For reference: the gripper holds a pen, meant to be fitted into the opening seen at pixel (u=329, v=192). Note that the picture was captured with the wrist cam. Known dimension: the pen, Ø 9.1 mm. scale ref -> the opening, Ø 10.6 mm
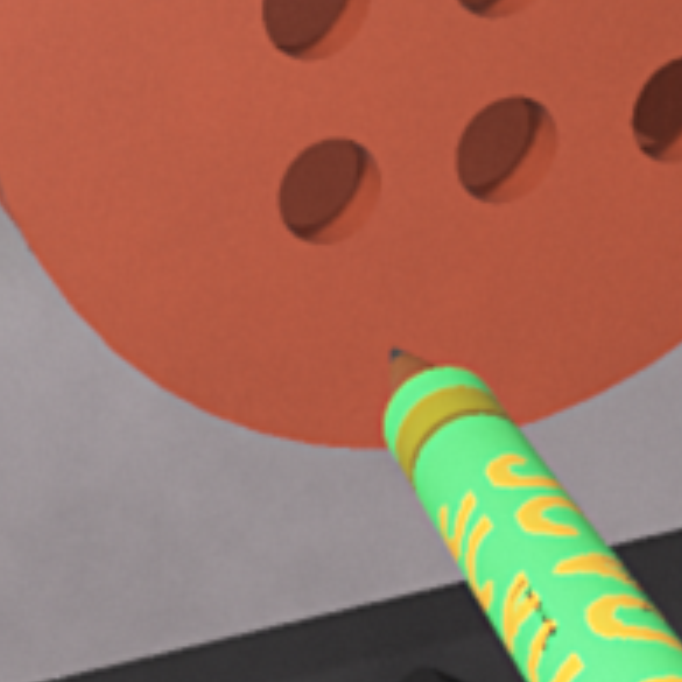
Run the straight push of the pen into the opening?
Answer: Not yet. Swing the pen's tail end 8° right, pivoting on its leading end. Shift the pen 2.5 mm right and 6.9 mm up in the image. Then push it straight in.
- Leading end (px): (394, 352)
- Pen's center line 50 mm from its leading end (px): (564, 606)
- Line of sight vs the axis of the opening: 25°
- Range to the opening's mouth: 20.8 cm
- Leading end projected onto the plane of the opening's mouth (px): (298, 261)
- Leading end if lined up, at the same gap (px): (431, 275)
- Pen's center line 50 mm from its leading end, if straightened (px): (659, 603)
